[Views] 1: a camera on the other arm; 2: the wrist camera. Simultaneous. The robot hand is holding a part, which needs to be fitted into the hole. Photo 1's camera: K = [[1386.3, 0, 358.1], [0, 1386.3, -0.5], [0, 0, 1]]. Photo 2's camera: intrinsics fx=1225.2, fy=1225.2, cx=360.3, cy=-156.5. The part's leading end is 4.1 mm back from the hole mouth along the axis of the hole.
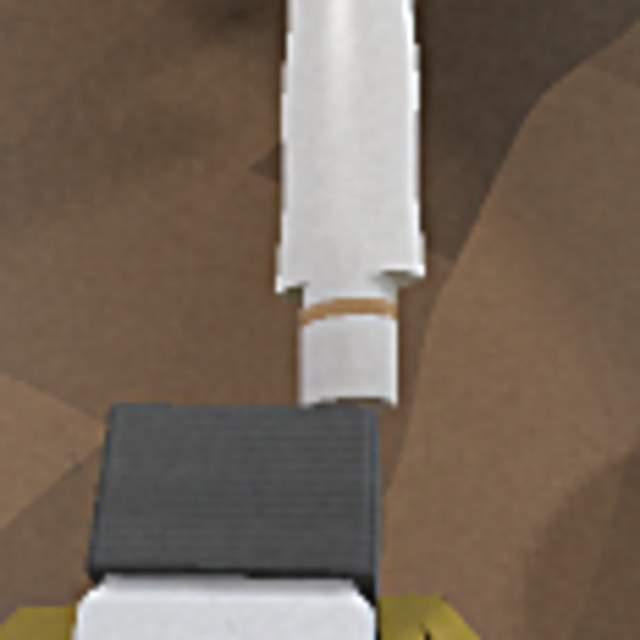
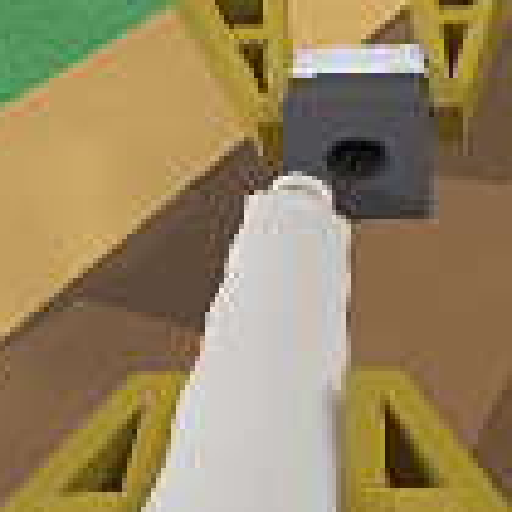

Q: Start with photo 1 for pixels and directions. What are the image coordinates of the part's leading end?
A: (348, 407)
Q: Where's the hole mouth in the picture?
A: (253, 450)
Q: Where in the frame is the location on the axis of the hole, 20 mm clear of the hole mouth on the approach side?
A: (274, 193)
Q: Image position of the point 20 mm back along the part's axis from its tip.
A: (349, 149)
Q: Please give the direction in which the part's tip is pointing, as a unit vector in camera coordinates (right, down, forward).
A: [0.00, 0.84, -0.54]
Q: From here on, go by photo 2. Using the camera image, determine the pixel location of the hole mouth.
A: (356, 159)
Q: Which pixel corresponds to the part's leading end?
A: (302, 194)
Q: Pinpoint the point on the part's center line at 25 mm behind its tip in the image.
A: (290, 267)
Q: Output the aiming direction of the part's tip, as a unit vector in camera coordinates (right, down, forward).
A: [0.00, 0.02, 1.00]
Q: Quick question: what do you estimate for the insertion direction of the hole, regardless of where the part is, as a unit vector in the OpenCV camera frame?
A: [0.02, -0.10, 0.99]
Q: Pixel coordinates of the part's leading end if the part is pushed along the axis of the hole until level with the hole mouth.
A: (305, 181)
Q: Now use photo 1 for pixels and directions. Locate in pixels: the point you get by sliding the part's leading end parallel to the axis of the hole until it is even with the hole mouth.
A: (346, 465)
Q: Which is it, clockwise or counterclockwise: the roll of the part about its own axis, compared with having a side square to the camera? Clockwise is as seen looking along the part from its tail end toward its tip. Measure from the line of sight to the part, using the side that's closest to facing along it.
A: clockwise
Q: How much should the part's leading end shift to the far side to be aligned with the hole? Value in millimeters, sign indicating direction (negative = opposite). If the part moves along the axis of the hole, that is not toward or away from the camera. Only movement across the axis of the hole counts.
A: -1.8
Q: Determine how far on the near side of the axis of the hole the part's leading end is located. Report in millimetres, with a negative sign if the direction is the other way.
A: -1.8
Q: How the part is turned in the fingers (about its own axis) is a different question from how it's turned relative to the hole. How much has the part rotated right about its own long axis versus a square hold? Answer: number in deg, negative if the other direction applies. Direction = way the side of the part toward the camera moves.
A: -18
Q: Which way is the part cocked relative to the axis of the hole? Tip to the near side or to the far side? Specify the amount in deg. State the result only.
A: far side, 7°
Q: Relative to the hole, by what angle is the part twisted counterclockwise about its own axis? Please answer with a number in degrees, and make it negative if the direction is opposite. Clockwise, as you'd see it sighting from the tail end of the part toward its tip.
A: -20
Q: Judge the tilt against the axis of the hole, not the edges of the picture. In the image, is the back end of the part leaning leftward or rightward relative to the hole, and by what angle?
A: Leftward, 2°
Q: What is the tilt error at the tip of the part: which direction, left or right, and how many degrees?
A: Right, 2°
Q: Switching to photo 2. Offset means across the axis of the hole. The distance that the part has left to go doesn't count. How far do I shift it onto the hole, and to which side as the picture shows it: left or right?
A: 5.6 mm to the right
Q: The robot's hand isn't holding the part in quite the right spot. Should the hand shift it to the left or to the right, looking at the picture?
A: It should shift it to the right.
